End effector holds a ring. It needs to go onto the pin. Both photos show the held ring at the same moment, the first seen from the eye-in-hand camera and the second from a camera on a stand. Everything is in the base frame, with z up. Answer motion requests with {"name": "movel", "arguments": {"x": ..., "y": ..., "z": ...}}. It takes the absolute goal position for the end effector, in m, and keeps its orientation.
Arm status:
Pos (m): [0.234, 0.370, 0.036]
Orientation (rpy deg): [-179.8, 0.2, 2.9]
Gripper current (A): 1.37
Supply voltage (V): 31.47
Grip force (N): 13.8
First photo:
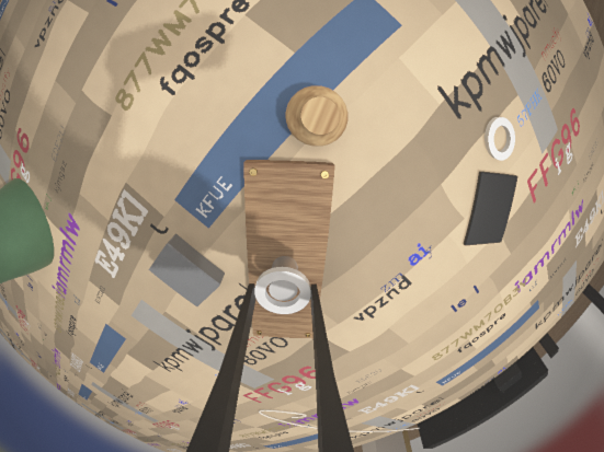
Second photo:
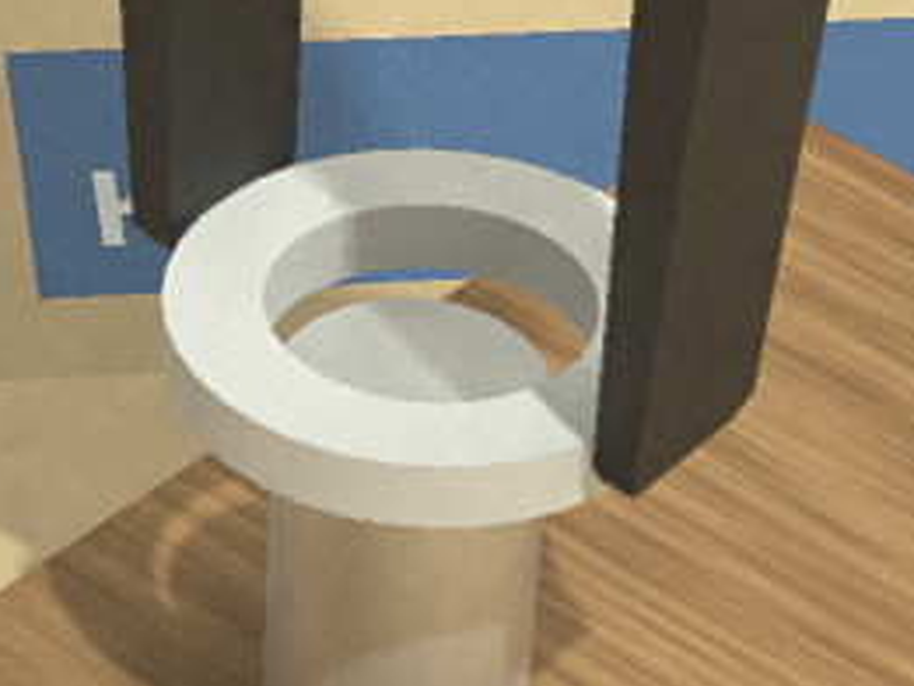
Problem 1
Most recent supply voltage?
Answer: 31.47 V
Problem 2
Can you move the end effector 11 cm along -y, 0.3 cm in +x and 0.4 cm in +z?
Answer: {"name": "movel", "arguments": {"x": 0.237, "y": 0.260, "z": 0.040}}
